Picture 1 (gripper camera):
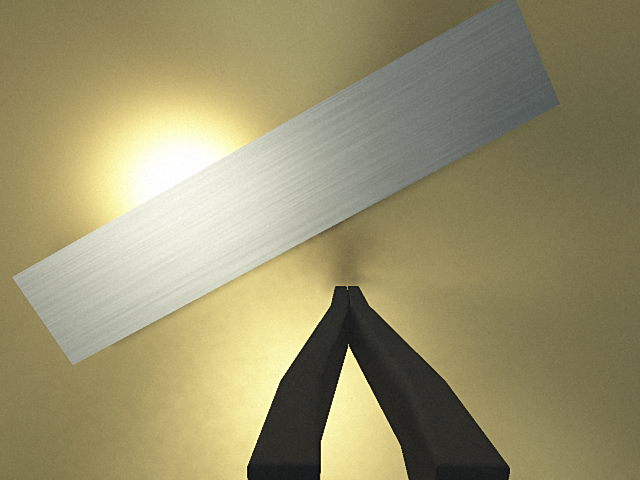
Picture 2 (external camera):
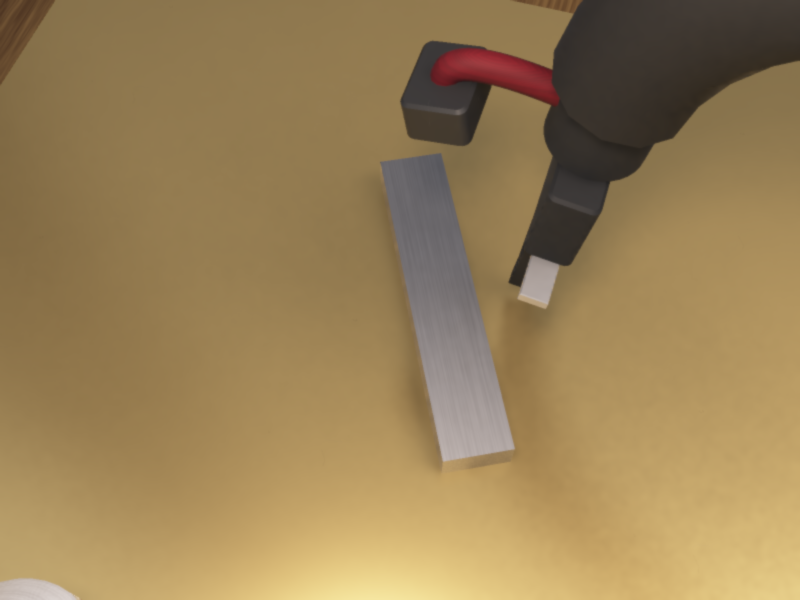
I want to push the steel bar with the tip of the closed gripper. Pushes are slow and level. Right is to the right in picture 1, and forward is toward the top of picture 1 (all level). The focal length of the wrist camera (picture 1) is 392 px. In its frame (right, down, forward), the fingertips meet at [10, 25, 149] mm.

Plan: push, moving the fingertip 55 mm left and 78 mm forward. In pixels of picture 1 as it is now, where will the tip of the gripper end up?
[191, 90]

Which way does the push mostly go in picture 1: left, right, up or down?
up

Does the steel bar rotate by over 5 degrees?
Yes.

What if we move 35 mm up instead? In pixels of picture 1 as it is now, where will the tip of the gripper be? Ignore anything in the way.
[354, 344]

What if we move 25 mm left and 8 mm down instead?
[283, 299]

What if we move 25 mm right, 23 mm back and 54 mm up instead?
[455, 465]
